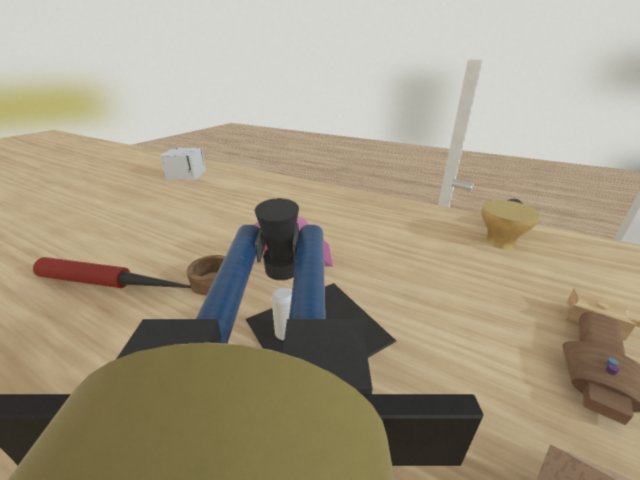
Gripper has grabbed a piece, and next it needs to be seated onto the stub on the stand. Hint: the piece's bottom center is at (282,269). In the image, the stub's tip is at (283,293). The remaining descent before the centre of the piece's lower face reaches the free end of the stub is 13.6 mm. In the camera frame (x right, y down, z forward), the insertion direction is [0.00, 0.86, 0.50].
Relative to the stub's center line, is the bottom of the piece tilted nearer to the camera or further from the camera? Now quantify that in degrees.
6° further
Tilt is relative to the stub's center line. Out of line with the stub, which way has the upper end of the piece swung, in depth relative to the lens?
Toward the lens
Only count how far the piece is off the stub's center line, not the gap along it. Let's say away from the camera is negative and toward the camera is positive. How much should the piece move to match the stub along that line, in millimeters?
+4.4 mm
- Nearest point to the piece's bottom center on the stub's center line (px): (281,273)
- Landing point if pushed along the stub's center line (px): (283,288)
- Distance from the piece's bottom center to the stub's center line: 4.4 mm
